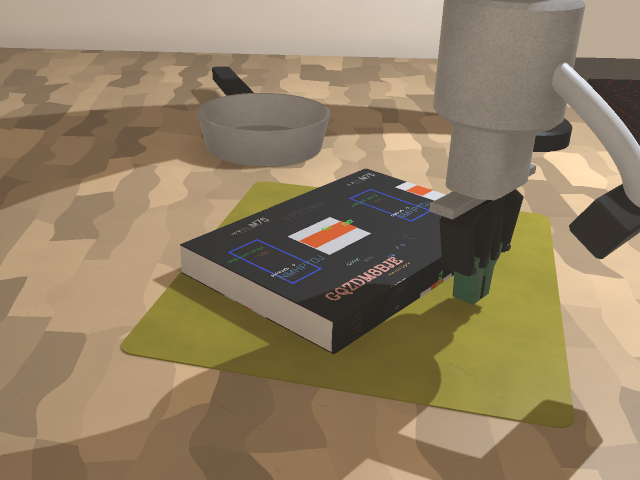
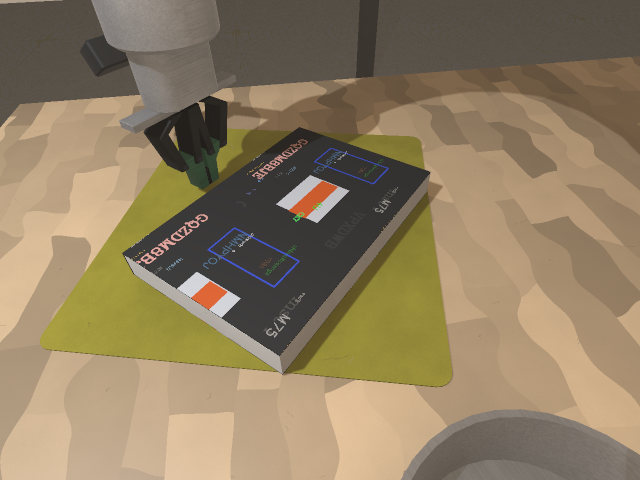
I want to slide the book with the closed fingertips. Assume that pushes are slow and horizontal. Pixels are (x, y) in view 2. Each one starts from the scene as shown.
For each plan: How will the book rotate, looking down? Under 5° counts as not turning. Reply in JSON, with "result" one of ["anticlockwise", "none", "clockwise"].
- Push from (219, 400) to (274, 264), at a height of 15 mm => {"result": "none"}
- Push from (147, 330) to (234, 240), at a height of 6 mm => {"result": "clockwise"}
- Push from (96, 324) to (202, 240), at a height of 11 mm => {"result": "clockwise"}
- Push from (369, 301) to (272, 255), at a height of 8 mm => {"result": "clockwise"}
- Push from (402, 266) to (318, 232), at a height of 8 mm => {"result": "none"}
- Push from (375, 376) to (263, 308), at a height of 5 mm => {"result": "clockwise"}
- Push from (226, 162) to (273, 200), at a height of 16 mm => {"result": "none"}
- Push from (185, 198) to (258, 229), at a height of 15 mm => {"result": "anticlockwise"}
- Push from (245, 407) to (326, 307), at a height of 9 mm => {"result": "anticlockwise"}
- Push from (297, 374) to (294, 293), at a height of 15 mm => {"result": "clockwise"}
